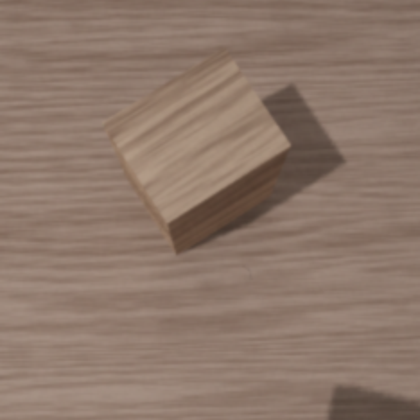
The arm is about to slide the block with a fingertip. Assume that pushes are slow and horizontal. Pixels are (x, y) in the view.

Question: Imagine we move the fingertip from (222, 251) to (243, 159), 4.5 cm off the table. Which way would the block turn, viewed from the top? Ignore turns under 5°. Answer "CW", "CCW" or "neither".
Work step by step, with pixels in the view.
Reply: In the view, it goes mostly up.
The center of mass is at (197, 164). Projected to the push's height, it's at (196, 152).
The push's line passes right of the center of mass.
Pushing up, right of the center of mass, turns it counterclockwise.
Answer: CCW
